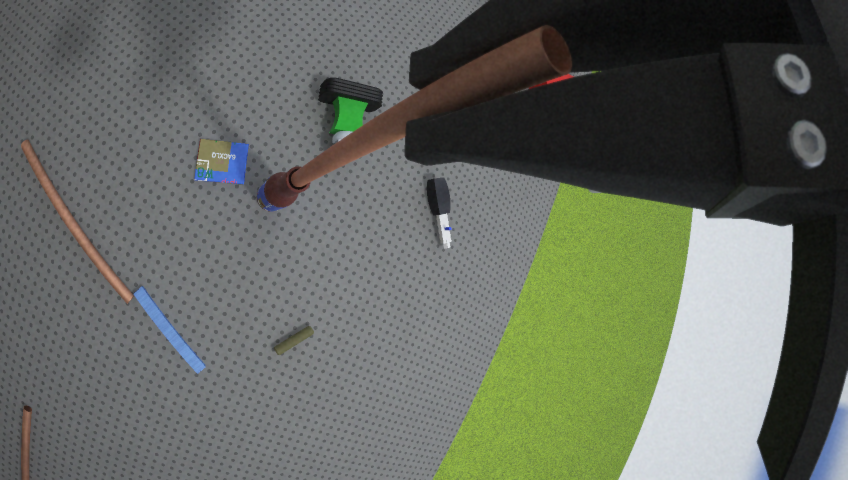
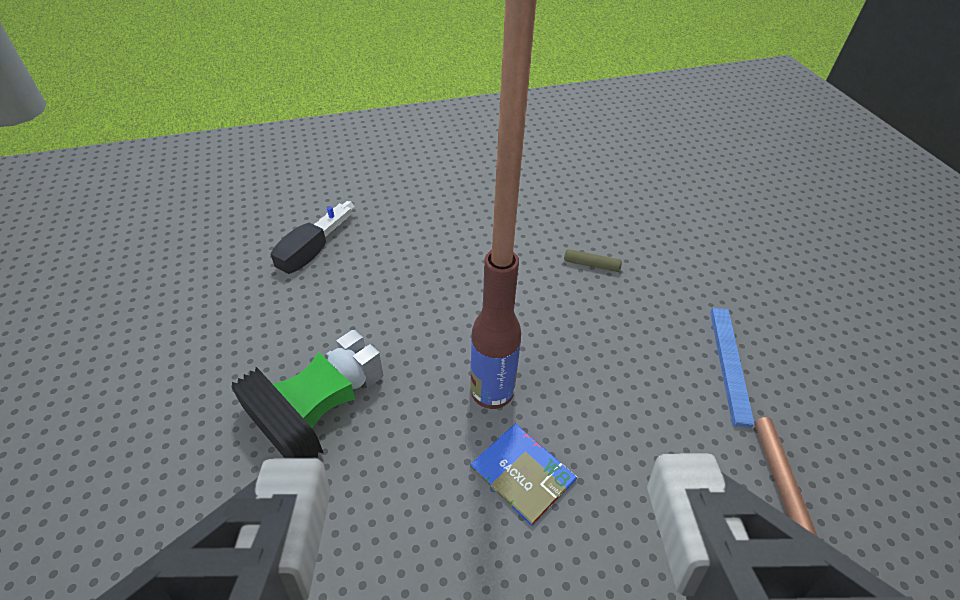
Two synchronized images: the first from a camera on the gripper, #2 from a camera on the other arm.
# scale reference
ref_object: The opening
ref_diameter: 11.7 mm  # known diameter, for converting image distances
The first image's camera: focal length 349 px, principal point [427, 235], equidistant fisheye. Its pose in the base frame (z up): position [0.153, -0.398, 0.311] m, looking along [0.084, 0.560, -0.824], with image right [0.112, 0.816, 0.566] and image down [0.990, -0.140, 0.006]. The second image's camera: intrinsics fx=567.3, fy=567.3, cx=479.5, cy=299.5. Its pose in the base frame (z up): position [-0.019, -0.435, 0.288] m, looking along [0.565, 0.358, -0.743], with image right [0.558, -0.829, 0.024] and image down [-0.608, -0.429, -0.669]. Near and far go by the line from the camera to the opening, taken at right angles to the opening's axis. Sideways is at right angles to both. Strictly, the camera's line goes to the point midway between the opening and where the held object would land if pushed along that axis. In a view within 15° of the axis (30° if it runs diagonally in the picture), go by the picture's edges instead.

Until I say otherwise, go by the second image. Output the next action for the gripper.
It's lined up and straight, so push it straight in.

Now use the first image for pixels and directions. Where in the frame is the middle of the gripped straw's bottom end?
[298, 179]

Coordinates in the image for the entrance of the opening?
[298, 179]

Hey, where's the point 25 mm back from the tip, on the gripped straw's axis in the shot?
[310, 171]

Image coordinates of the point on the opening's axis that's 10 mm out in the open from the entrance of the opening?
[303, 176]

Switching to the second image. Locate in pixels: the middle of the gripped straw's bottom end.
[501, 259]

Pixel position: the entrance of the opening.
[501, 259]

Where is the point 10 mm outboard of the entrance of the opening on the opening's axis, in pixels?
[503, 241]

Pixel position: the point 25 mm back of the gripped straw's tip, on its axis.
[505, 212]

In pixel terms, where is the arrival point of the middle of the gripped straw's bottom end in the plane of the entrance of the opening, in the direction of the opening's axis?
[501, 259]

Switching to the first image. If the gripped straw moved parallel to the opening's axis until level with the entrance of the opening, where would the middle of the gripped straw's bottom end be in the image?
[298, 179]
